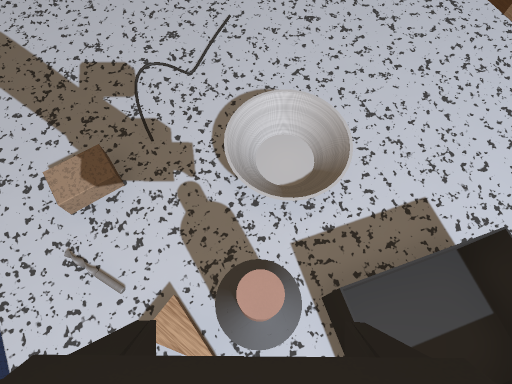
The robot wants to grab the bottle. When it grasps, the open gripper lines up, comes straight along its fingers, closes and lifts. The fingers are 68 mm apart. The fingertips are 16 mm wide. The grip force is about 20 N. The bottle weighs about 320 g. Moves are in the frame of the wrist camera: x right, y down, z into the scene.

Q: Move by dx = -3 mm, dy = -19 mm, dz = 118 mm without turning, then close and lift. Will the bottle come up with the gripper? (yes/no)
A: no

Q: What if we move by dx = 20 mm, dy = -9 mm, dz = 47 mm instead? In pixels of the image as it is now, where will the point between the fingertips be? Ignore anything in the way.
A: [292, 282]

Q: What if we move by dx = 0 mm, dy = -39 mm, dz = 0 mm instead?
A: [250, 234]
